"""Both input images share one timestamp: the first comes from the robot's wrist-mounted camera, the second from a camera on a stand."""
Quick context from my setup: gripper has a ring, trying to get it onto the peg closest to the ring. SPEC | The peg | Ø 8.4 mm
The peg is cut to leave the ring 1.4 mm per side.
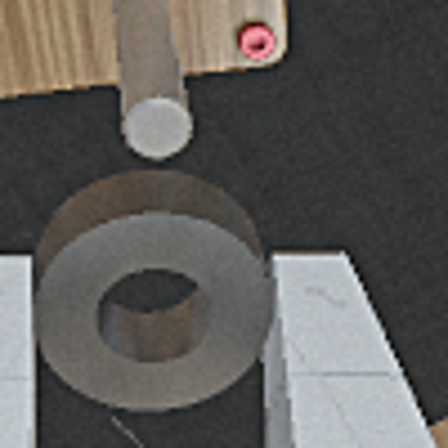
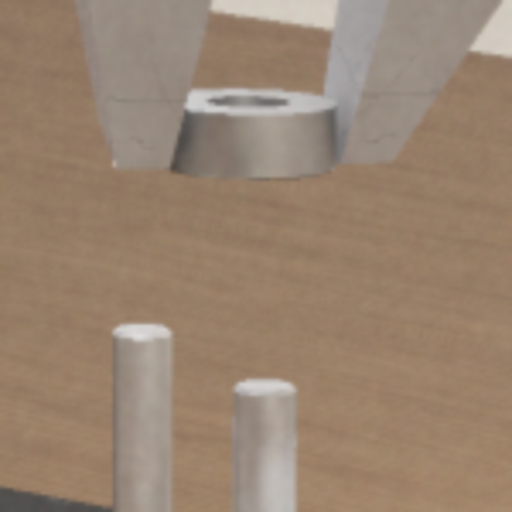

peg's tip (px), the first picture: (157, 130)
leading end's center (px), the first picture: (149, 268)
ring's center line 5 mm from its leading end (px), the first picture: (151, 295)
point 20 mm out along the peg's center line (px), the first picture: (169, 213)
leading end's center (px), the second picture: (247, 166)
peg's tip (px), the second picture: (264, 385)
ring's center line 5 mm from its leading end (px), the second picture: (248, 129)
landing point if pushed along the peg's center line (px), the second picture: (246, 387)
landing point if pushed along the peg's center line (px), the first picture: (135, 135)

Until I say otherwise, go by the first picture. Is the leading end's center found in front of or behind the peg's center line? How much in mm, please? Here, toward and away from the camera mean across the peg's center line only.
0.3 mm behind

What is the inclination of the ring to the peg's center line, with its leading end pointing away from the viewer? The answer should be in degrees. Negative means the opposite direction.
0
